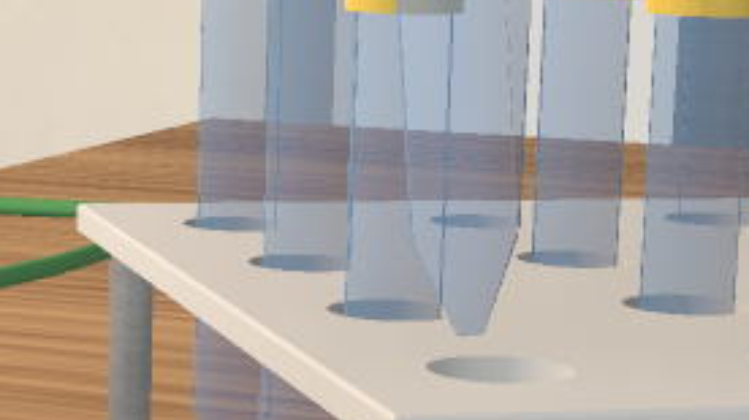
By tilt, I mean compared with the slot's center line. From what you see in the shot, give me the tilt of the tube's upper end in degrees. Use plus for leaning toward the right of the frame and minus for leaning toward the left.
-6°
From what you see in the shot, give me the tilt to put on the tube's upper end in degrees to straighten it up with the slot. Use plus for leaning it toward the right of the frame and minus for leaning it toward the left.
6°
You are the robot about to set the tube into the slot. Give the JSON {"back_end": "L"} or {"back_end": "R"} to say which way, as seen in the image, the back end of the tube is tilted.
{"back_end": "L"}
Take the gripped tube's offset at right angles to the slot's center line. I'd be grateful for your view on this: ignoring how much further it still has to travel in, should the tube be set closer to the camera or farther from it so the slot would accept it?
closer
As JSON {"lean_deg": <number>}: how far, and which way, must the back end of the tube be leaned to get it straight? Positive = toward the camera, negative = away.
{"lean_deg": 6}
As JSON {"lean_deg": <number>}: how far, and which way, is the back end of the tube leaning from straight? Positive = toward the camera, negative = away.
{"lean_deg": -6}
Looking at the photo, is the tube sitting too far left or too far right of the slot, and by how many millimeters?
Too far left, 3 mm
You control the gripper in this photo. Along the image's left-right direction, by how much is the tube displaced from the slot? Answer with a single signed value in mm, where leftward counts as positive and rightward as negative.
+3 mm
